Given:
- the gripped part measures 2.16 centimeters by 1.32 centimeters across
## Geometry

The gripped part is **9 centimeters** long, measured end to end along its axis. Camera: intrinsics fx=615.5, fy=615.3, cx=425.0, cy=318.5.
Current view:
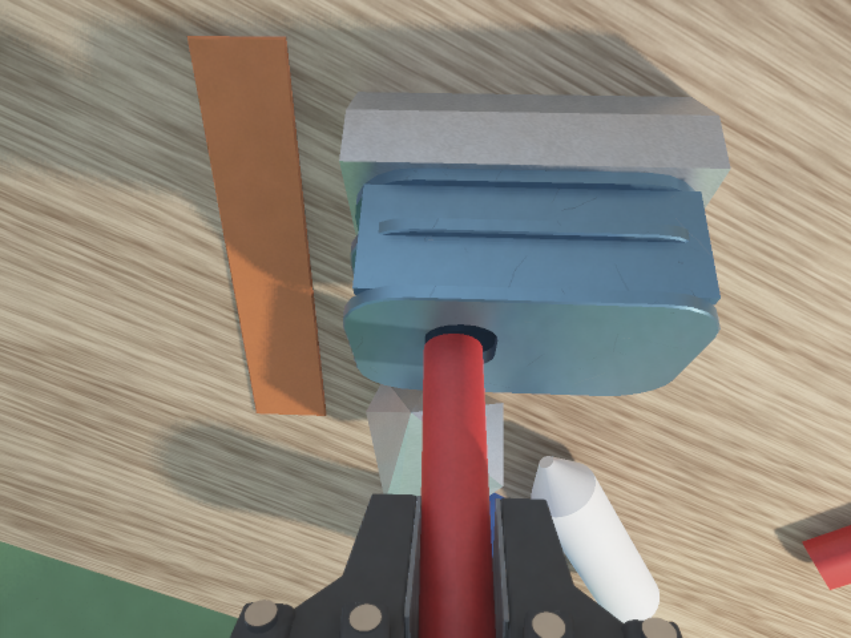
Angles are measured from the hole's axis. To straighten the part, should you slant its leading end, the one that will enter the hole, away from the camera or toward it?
toward
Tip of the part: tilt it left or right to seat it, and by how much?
Right by 2°
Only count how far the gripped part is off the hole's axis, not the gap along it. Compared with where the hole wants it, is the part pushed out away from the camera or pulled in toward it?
Pushed out
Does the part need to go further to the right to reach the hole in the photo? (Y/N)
Y
